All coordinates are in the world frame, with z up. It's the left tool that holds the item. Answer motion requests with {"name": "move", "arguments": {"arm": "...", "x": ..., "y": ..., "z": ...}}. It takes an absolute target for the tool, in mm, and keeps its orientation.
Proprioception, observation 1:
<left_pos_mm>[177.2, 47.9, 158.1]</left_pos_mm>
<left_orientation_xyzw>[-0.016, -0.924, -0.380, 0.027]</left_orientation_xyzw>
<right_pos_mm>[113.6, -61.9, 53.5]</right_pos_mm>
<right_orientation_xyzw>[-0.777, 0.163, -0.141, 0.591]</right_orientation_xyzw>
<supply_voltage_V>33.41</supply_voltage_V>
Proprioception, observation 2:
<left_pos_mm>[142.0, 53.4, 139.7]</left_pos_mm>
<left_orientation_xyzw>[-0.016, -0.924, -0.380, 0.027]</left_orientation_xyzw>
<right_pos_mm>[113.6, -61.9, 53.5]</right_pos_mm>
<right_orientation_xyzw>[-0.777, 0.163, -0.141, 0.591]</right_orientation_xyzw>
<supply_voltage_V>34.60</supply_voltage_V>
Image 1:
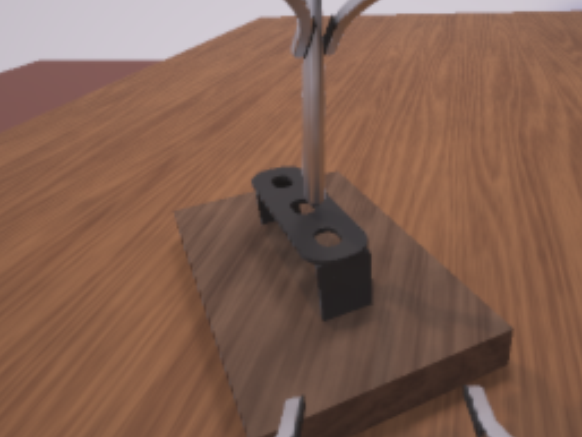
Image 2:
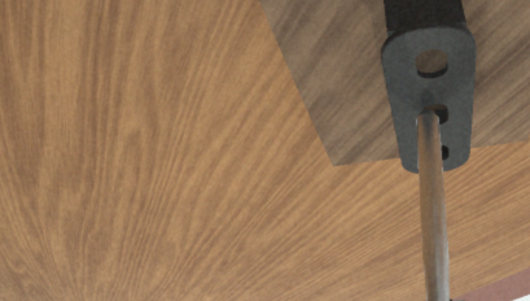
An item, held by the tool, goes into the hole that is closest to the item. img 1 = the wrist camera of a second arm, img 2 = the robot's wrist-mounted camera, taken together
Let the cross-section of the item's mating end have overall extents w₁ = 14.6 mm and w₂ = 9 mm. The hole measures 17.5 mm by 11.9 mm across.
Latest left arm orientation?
[-0.016, -0.924, -0.380, 0.027]
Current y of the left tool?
53.4 mm
